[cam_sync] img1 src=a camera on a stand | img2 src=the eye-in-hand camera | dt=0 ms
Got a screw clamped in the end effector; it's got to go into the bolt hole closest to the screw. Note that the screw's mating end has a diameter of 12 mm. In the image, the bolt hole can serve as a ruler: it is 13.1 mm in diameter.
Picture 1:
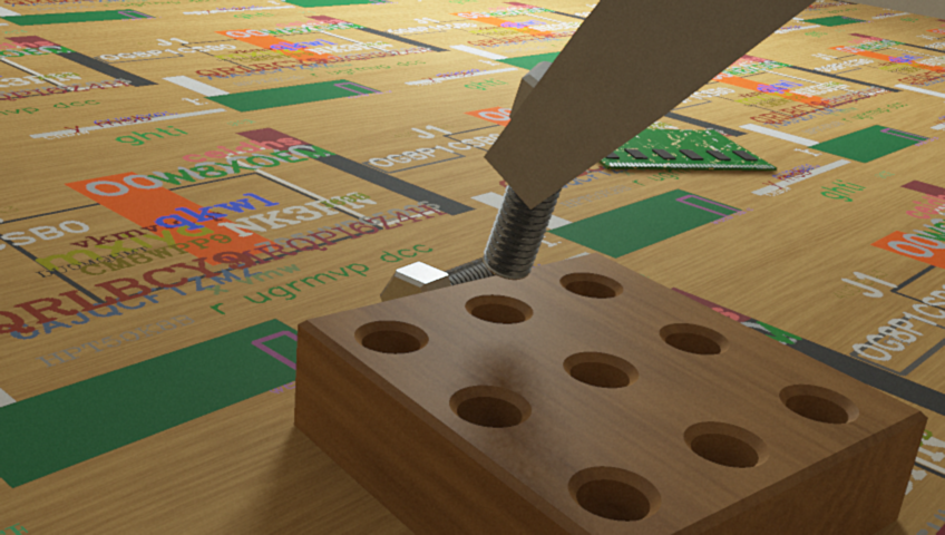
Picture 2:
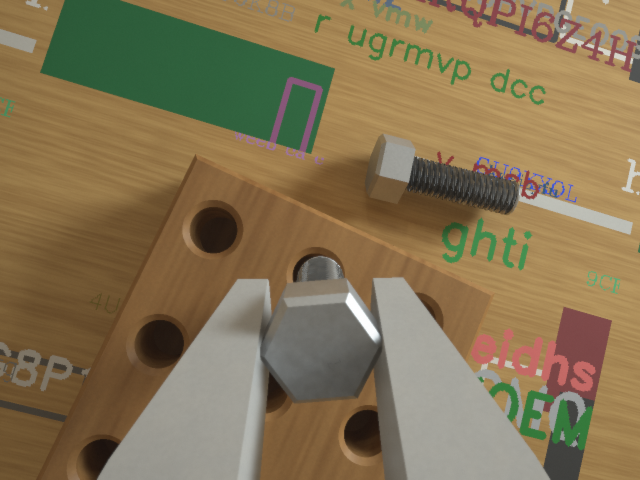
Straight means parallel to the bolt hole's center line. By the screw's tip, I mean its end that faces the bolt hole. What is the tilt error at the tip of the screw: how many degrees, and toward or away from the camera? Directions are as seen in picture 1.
12° away from the camera
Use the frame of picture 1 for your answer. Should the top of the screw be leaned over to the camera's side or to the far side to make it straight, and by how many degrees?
To the far side, 12 degrees.
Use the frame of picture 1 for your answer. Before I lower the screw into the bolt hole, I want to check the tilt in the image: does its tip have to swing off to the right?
Yes
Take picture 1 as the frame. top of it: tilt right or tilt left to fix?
left
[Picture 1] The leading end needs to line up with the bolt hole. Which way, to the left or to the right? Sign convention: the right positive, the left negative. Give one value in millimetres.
-0.4
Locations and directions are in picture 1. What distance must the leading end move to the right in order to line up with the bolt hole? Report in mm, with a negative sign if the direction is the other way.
-0.4
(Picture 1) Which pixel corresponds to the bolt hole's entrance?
(499, 308)
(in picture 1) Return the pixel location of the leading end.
(506, 265)
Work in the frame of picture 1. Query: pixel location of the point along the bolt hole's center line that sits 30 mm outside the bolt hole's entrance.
(513, 189)
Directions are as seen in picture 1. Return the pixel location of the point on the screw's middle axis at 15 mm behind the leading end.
(524, 213)
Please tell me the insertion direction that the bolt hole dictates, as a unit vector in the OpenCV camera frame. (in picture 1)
[-0.10, 0.92, 0.38]
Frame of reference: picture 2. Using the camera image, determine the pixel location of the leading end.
(320, 277)
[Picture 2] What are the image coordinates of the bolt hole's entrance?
(316, 276)
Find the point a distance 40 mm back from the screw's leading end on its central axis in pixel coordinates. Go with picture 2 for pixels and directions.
(321, 333)
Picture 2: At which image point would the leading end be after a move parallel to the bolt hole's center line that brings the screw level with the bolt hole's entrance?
(315, 277)
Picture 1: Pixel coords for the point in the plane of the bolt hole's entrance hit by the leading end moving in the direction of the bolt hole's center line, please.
(500, 309)
